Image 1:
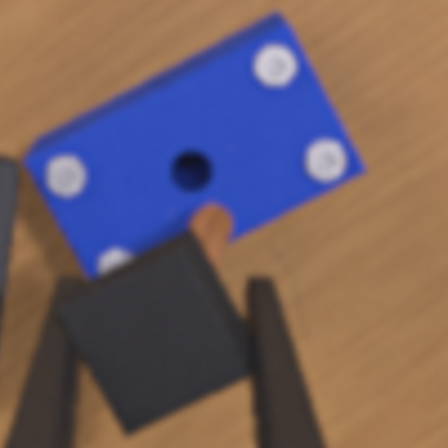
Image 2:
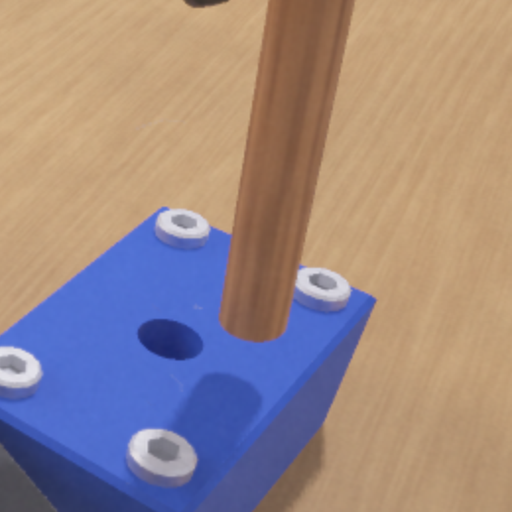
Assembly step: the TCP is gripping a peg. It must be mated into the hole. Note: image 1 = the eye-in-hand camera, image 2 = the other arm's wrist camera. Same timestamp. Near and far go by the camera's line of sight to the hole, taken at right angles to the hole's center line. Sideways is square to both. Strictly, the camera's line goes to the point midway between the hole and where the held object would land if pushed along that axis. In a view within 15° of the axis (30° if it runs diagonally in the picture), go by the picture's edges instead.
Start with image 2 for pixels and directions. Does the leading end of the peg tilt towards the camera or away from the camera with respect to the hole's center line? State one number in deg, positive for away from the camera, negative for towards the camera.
6

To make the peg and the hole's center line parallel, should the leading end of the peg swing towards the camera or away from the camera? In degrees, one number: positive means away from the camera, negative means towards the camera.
-6

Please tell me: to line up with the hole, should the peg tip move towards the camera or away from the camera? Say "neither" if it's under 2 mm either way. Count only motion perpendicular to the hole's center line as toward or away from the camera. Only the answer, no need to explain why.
Away

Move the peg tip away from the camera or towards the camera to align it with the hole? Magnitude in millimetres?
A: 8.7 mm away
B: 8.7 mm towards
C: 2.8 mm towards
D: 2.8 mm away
D

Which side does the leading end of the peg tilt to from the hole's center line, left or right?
Right

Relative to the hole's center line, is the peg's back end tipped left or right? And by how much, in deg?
7 deg left

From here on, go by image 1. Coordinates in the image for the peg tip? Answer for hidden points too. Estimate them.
(212,224)

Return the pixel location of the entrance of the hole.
(191,171)

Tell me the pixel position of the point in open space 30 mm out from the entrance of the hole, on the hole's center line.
(195,212)

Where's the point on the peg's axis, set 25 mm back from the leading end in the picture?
(192,265)

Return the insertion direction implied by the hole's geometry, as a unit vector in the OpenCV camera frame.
[0.00, -0.11, 0.99]

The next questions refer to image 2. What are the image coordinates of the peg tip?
(252,320)

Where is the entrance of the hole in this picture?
(170,339)

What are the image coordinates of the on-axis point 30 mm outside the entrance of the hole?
(237,114)

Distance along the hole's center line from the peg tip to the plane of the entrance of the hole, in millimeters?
7.8 mm

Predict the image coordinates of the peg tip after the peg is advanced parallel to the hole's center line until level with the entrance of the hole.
(233,373)

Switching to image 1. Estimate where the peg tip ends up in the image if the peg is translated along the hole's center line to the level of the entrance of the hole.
(211,213)
